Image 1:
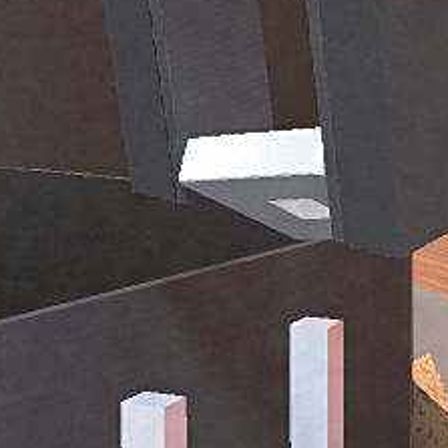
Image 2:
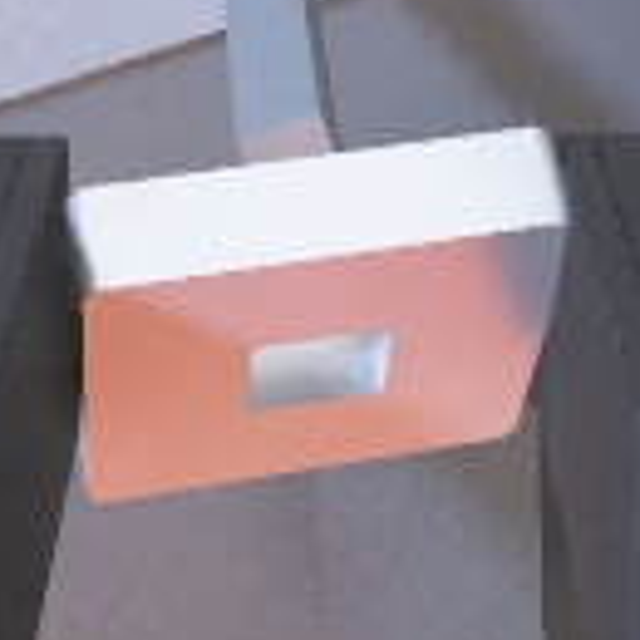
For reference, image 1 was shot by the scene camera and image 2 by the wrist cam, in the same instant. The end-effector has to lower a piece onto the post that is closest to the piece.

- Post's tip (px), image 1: [317, 322]
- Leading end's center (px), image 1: [307, 209]
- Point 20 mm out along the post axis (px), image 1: [316, 195]
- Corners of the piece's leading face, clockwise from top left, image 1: [174, 181], [317, 172], [440, 236], [297, 240]
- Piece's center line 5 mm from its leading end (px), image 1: [313, 178]
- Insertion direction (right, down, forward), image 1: [0.02, 0.99, 0.14]
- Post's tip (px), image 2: [292, 161]
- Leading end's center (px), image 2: [297, 275]
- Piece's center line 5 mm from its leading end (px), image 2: [312, 344]
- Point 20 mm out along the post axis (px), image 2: [313, 330]
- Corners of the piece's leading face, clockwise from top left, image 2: [64, 187], [552, 120], [488, 347], [73, 411]
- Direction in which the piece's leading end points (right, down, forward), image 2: [-0.21, -0.82, 0.53]
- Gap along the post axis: 18.3 mm
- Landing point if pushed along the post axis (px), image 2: [279, 123]
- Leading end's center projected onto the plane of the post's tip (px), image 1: [307, 326]

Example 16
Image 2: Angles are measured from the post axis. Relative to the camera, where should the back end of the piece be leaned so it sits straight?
Toward the camera

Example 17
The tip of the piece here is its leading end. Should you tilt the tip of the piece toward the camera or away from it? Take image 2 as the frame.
away

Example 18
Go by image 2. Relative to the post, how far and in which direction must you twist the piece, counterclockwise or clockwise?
Twist it 19° counterclockwise.

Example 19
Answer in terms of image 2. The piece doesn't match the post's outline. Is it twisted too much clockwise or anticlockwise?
clockwise

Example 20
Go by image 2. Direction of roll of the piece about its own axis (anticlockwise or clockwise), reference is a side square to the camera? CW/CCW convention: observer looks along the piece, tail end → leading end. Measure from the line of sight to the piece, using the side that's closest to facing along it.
Clockwise

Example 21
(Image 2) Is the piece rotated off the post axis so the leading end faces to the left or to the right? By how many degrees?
Left, 5 degrees

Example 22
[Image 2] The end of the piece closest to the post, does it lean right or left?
It leans left.

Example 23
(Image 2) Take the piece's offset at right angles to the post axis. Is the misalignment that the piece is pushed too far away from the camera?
No

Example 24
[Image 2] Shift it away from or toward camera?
Away
